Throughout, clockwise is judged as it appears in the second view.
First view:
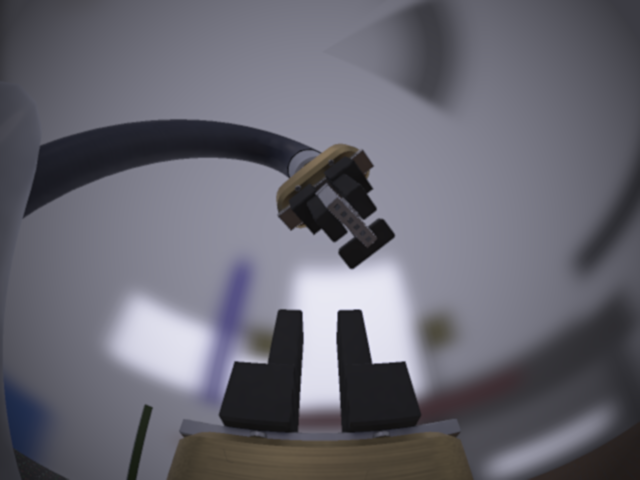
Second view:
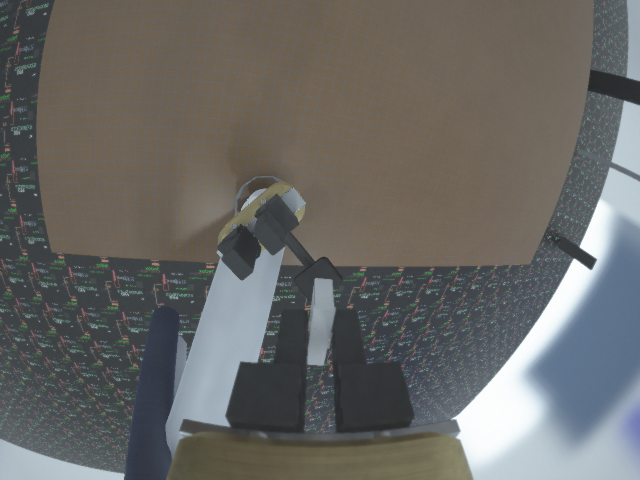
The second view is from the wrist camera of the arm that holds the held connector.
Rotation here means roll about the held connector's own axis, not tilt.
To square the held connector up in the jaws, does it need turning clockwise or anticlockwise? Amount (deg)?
anticlockwise, 6°
